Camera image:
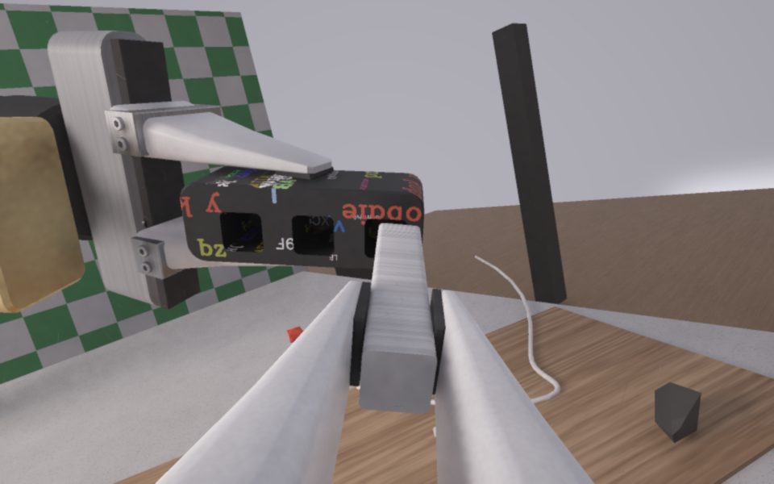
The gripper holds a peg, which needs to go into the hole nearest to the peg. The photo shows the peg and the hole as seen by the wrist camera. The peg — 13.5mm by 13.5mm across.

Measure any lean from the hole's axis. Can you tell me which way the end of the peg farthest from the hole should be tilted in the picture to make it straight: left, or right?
Left
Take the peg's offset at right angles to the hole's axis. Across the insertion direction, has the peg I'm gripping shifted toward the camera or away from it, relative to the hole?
It has shifted toward the camera.
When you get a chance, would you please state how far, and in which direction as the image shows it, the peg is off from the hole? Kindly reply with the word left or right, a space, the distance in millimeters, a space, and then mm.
right 4.5 mm
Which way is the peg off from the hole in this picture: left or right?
right
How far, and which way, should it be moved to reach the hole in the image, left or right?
4.5 mm left
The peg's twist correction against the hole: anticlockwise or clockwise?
The twist correction is anticlockwise.
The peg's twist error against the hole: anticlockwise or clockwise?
The twist error is clockwise.
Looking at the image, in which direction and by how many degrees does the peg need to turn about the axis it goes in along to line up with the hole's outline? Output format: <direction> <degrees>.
counterclockwise 3.0
